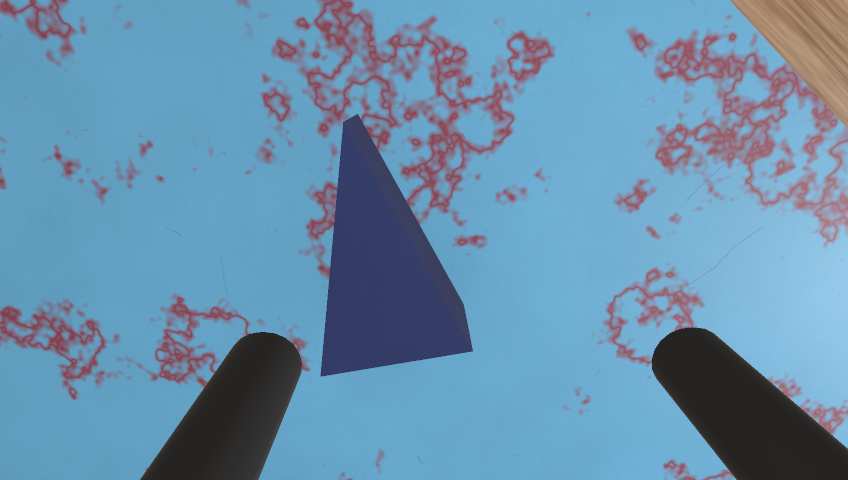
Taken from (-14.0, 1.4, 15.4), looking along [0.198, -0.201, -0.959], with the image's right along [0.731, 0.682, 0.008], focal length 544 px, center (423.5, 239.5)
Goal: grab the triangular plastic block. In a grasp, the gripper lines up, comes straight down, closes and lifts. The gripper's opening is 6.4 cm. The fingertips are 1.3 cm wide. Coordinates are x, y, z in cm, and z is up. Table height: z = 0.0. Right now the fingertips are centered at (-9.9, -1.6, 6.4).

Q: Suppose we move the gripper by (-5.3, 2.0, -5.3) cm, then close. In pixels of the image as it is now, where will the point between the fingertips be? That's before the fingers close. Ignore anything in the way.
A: (362, 73)

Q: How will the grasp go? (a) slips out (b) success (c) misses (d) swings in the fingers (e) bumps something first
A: c
